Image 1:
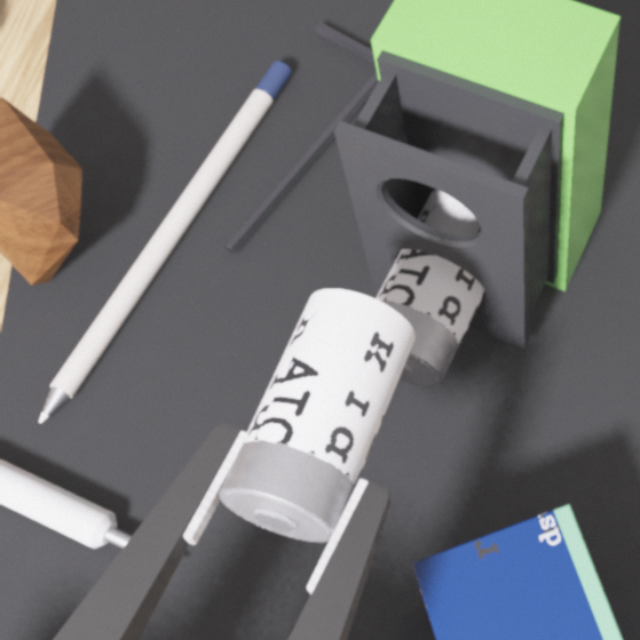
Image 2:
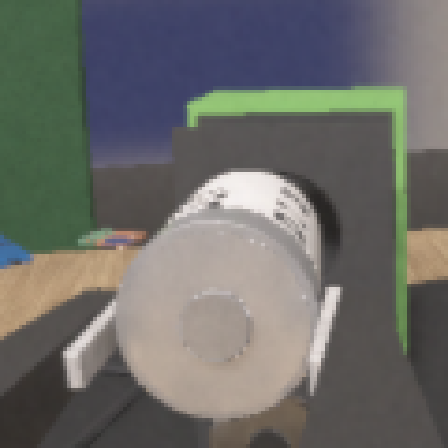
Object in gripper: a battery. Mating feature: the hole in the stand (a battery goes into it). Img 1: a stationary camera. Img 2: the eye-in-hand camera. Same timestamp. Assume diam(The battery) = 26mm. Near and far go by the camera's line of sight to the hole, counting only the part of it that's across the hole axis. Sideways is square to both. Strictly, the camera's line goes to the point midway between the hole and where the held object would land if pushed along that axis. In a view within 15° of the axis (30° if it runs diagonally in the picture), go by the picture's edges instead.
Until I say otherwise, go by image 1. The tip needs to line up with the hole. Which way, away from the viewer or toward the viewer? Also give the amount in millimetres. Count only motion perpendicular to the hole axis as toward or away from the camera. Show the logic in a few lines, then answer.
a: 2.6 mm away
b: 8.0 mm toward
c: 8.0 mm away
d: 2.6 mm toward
Image 1: tip at [363, 318], hole at [429, 213]
Image 2: tip at [248, 242], hole at [277, 237]
Let g be the gap along the axis, d the offset away from image 1's camera, and s the offset to the right in image 1
s ≈ -2.4 mm
In image 1 it looks 28.7 mm out along the axis: 0.91 g + 0.42 d = 28.7
In image 2 it looks 3.3 mm out along the axis: 0.29 g + 0.93 d - 0.21 s = 3.3
Solving: g = 35.2 mm, d = -8.0 mm
Final answer: c

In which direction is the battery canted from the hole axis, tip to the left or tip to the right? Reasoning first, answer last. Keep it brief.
Tip at [363, 318]
50 mm back along its center line: [276, 517]
If it were straight, that would be at [259, 514]
The difference has a component of 16.4 px to the right
At about 4.72 px/mm, that's 16.4 / 4.72 = 3.5 mm
Its rear end leans asin(3.5 / 50) = 4° that way, so its tip points to the left
Final answer: left

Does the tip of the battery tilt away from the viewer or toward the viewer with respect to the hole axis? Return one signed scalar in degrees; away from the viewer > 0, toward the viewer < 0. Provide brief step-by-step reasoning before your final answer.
If it were straight, the battery would be seen about 71° from end-on
It's seen about 66° from end-on
Its rear end leans 71 - 66 = 5° toward the viewer, so its tip points away from the viewer
Final answer: 5
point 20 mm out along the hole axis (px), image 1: [394, 279]
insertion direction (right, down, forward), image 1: [0.36, -0.81, 0.46]
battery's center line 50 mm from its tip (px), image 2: [215, 325]
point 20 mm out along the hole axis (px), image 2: [263, 263]
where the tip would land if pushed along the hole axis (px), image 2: [276, 199]
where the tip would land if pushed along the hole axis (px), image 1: [427, 197]
